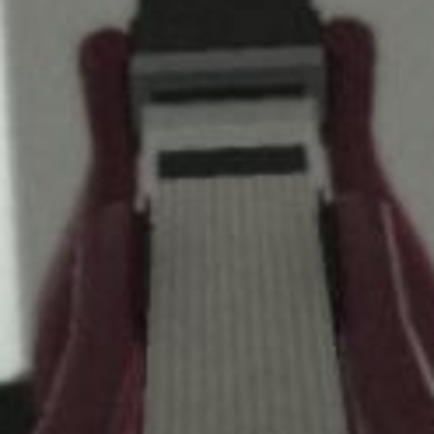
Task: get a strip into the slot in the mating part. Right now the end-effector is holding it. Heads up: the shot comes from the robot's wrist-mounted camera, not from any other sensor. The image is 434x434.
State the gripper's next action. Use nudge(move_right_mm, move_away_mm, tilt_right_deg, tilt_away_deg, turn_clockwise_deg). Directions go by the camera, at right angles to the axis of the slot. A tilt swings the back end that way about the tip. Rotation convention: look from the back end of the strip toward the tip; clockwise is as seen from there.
nudge(0.0, 0.0, 0, 0, 0)
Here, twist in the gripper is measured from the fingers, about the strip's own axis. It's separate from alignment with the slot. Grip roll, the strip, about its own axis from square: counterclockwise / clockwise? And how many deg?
0°
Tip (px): (230, 134)
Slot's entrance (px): (228, 97)
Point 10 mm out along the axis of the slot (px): (230, 139)
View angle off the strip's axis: 27°
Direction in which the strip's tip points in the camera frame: [0.01, -0.38, 0.93]
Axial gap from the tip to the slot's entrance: 9 mm
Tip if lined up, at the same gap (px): (230, 134)
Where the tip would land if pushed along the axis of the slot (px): (228, 97)
